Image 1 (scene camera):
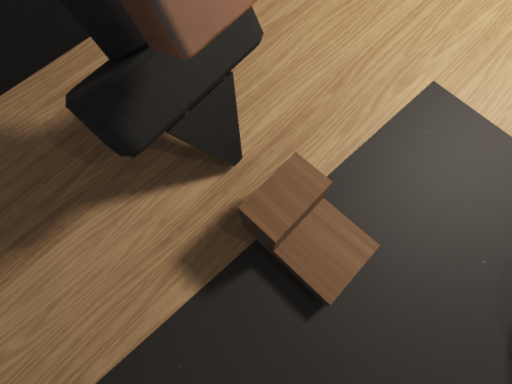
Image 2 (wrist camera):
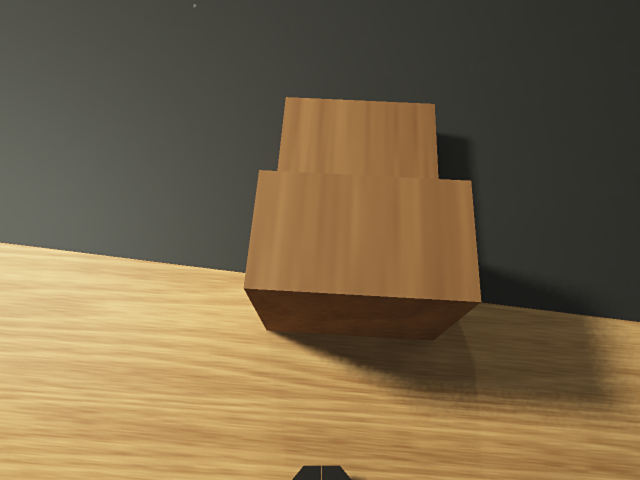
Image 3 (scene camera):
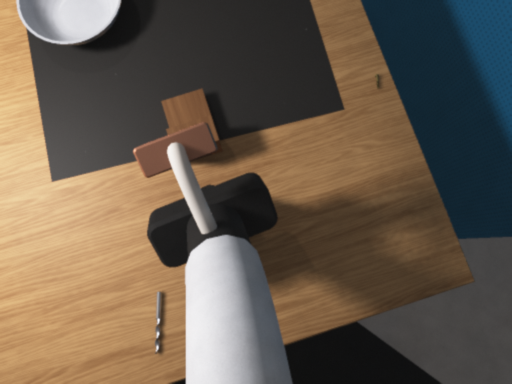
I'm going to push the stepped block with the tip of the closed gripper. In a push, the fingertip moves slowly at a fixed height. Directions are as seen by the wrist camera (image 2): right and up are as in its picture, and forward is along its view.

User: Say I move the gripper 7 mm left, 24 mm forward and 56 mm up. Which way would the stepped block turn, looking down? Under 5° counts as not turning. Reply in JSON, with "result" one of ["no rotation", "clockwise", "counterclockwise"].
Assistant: {"result": "clockwise"}
